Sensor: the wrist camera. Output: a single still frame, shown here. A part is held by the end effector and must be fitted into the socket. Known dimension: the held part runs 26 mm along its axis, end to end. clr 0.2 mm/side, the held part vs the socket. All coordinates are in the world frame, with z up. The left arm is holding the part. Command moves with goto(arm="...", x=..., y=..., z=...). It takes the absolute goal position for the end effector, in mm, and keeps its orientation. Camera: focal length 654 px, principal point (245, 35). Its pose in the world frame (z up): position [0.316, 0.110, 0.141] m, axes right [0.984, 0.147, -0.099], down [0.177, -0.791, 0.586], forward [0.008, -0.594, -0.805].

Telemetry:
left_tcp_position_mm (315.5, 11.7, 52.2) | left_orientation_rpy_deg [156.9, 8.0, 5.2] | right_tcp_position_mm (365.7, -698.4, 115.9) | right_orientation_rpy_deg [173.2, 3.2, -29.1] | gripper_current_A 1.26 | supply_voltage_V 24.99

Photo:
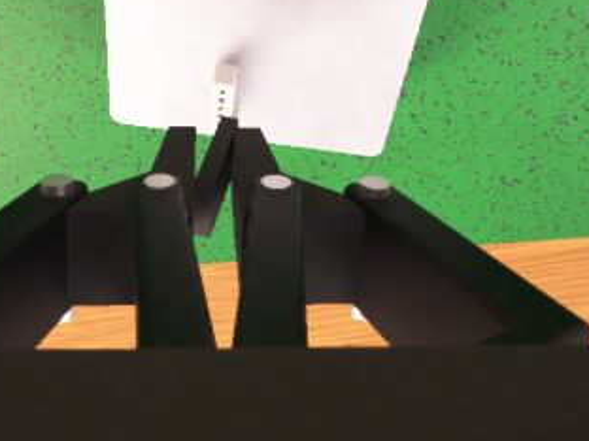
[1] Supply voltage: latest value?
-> 24.99 V

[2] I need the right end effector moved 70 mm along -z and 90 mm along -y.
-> goto(arm="right", x=365.7, y=-788.4, z=45.9)
